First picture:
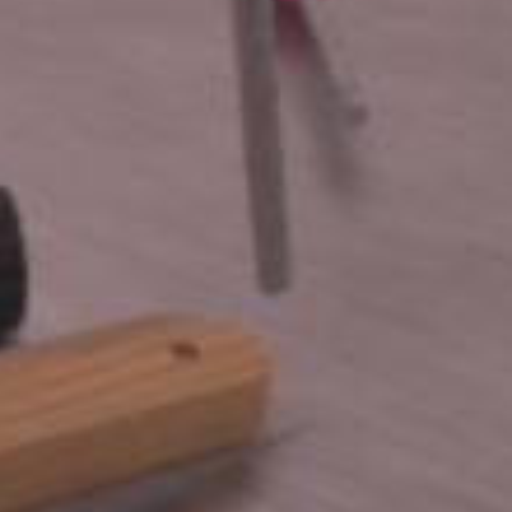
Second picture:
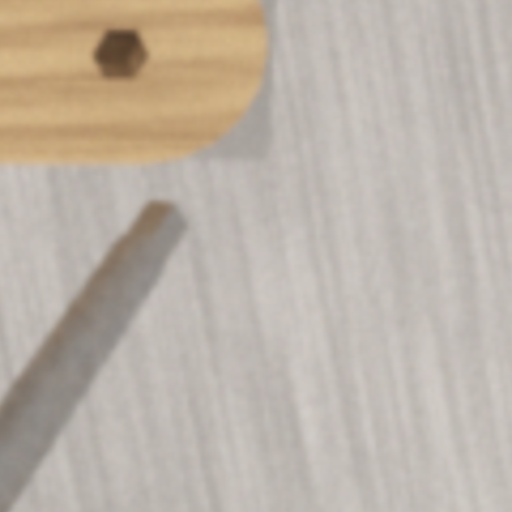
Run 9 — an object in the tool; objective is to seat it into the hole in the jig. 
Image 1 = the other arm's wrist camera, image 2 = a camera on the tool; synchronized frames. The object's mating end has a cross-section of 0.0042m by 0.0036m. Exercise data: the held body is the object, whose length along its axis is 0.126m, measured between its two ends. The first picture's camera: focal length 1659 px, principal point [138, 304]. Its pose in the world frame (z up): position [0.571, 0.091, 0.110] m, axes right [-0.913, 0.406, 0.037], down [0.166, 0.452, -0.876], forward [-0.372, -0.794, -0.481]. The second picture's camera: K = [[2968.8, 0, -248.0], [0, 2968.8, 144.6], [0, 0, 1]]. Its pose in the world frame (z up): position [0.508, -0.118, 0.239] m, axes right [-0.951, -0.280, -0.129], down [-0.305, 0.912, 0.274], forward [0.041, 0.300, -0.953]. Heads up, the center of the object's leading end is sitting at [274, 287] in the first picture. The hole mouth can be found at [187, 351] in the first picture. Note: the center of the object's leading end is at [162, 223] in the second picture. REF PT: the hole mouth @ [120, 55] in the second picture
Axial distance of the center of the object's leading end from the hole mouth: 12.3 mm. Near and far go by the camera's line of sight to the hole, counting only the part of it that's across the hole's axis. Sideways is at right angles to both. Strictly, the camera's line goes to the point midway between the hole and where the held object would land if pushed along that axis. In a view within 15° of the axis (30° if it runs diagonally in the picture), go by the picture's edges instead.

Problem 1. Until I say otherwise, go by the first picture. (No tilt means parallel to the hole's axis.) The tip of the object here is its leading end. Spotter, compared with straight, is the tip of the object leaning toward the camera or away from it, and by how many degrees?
Away from the camera, 12.8°

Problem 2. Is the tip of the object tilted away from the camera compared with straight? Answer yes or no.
yes

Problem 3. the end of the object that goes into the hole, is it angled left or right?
right

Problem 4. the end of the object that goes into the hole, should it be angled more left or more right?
left

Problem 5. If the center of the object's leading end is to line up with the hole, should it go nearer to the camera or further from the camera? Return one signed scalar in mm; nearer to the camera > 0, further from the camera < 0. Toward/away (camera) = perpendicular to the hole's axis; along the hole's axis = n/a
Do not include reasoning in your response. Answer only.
-5

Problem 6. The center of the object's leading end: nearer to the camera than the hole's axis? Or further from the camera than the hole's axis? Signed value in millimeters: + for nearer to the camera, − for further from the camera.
5

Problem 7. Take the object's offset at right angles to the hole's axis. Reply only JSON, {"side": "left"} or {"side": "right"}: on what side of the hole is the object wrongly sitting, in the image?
{"side": "right"}

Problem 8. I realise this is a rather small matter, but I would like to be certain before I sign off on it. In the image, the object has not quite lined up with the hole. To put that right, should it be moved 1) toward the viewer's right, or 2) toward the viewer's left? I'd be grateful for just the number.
2

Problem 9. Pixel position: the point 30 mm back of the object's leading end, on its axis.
[254, 49]

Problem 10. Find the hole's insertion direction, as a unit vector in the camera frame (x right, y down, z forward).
[-0.13, 0.91, 0.40]

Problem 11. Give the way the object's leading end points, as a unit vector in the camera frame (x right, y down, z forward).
[0.12, 0.82, 0.57]

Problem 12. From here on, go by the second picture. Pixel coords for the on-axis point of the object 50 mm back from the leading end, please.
[11, 444]

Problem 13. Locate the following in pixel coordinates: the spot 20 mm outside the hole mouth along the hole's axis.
[153, 123]

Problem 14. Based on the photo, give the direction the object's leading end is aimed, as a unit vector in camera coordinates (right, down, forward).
[0.31, -0.24, 0.92]

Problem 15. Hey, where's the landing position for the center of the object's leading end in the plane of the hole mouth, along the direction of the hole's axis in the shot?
[141, 177]

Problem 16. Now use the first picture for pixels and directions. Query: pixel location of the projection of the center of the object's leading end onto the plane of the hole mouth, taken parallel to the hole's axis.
[257, 382]
